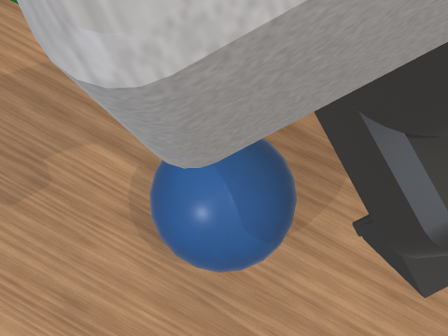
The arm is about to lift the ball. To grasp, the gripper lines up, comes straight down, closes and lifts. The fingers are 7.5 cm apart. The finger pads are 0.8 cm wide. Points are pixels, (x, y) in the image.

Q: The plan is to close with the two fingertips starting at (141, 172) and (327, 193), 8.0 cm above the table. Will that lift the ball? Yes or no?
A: No
